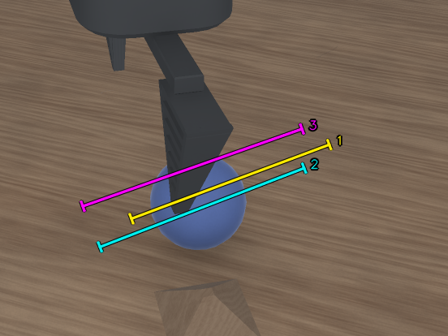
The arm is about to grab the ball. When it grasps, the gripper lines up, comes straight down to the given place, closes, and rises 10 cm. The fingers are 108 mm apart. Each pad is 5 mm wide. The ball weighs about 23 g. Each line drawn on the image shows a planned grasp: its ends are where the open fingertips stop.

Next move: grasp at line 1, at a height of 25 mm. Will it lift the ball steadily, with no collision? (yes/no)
yes
